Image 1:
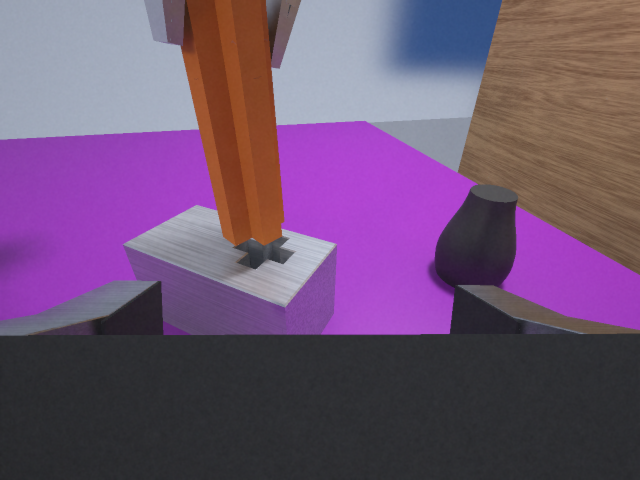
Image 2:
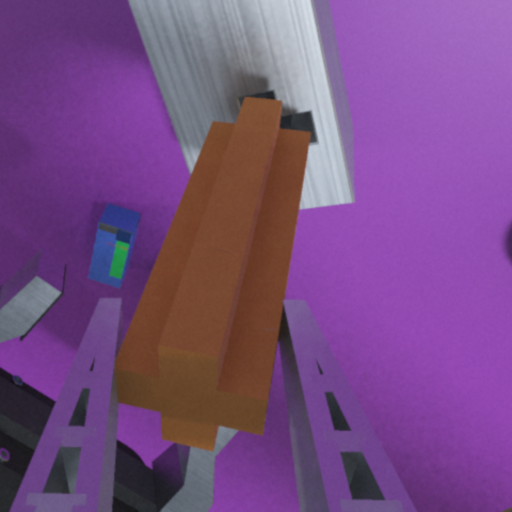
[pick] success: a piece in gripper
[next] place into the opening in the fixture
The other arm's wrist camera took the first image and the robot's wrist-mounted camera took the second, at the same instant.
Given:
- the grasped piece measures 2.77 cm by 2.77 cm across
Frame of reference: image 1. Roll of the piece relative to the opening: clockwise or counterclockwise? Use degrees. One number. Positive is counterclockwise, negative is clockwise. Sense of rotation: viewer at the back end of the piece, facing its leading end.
-18

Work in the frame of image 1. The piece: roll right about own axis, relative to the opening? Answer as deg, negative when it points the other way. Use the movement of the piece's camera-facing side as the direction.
-18

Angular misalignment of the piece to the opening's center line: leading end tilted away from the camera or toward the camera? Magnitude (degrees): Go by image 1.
2 degrees away

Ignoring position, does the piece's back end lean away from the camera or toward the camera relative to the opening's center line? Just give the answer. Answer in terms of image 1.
toward

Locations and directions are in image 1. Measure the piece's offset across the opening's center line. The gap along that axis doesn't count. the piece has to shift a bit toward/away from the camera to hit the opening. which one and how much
toward, 2.5 mm

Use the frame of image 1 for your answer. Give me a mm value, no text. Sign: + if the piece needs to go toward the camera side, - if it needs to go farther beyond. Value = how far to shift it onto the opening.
2.5

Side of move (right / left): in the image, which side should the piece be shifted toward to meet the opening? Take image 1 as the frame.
Right

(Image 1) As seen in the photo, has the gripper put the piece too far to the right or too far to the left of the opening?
It has put it too far to the left.

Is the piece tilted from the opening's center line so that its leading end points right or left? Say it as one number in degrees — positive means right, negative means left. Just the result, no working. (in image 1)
1

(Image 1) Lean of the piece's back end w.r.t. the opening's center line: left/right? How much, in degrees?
1 degree left

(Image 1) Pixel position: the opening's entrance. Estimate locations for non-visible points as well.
(264, 249)

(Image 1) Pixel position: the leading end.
(254, 229)

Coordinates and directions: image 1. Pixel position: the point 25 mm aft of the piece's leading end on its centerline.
(247, 179)

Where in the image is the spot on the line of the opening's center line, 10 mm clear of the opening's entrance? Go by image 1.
(262, 231)

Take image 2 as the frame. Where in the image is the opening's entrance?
(266, 136)

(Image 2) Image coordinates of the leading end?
(259, 141)

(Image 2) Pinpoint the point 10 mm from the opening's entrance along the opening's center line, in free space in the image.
(263, 153)

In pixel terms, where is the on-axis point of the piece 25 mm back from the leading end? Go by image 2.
(245, 191)

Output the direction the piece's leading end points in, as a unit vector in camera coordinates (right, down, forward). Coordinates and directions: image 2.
[0.27, -0.59, 0.76]

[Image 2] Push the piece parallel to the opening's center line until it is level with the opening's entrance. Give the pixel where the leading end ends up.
(263, 124)

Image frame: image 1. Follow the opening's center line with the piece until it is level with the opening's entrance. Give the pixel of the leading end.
(257, 247)
